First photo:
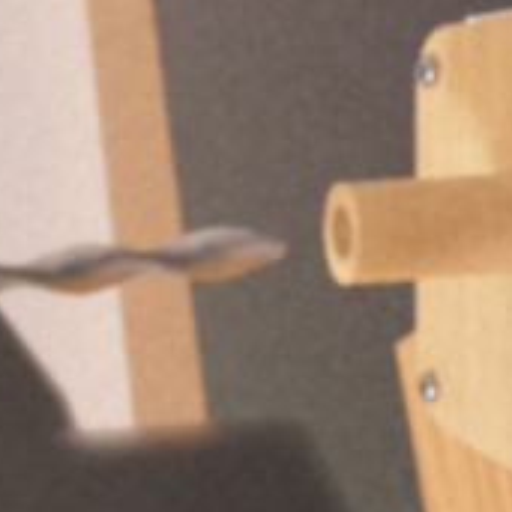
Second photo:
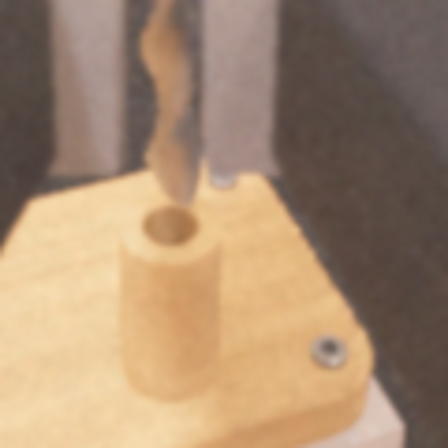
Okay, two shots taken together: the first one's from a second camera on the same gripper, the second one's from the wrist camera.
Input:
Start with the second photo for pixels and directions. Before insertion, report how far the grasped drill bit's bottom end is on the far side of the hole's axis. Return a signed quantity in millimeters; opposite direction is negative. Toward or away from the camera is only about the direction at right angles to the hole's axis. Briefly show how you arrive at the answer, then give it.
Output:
The second photo: leading end at [175, 189], hole at [170, 226]
The first photo: leading end at [277, 248], hole at [341, 233]
Let g be the gap along the axis, d the offset away from the second photo's camera, and s the offset to the right in the second photo
s ≈ 0.5 mm
In the second photo it looks 3.6 mm out along the axis: 0.73 g + 0.69 d = 3.6
In the first photo it looks 6.6 mm out along the axis: 0.95 g + 0.29 d - 0.15 s = 6.6
Solving: g = 8.0 mm, d = -3.3 mm
=> -3.3
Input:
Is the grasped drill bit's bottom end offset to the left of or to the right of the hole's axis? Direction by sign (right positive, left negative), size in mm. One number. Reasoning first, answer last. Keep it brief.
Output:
Leading end at [175, 189], hole at [170, 226]
Gap along the axis ≈ 8.0 mm
Pushed straight in, it lands at [174, 248]
Its miss has a component of 4.5 px right
Scale that way ≈ 9.49 px/mm
Offset = 4.5 / 9.49 = 0.5 mm
=> 0.5
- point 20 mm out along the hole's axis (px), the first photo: [159, 245]
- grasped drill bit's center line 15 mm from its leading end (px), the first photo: [138, 263]
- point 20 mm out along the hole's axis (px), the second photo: [170, 76]
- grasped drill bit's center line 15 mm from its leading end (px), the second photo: [171, 76]
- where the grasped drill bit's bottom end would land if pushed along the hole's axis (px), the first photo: [352, 243]
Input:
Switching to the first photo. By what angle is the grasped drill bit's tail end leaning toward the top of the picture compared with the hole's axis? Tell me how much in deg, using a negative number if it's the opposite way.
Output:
-2
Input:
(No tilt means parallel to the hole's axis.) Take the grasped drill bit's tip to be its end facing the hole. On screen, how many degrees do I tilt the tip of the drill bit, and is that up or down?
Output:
2°, down
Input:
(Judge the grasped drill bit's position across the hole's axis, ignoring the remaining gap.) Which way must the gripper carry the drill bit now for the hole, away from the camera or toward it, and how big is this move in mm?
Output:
Away from the camera, 3.1 mm.
